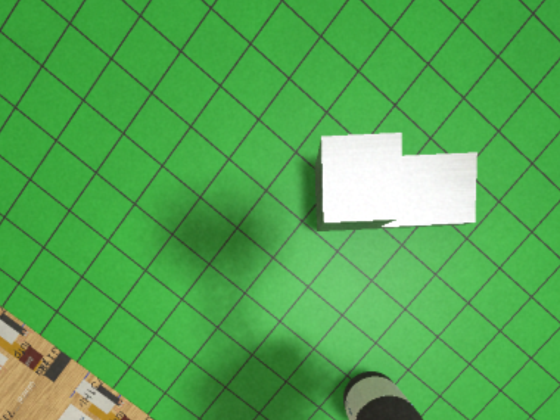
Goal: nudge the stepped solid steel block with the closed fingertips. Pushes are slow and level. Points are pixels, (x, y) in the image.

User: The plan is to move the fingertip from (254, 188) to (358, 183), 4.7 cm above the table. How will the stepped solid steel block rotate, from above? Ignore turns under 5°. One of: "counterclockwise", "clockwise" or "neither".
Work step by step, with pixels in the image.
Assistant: In the image, it goes mostly right.
The center of mass is at (374, 190). Projected to the push's height, it's at (381, 183).
The push's line passes through the center of mass.
Pushing right, through the center of mass, slides it with almost no turn.
Answer: neither
